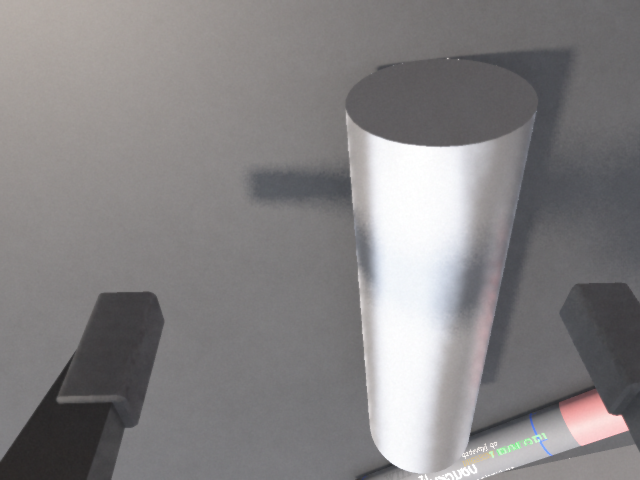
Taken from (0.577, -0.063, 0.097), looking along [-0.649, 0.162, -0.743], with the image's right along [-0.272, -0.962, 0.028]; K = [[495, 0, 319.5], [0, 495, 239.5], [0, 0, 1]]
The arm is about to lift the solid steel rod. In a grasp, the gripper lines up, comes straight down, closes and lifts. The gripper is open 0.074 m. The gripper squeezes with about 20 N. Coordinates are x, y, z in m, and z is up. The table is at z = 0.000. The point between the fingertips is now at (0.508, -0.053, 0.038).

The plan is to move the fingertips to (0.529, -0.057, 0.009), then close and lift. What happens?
It swings in the fingers, since they grip too far from its center of mass.

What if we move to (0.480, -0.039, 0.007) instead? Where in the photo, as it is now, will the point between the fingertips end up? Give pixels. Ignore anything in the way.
(326, 289)

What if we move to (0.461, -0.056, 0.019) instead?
(404, 355)
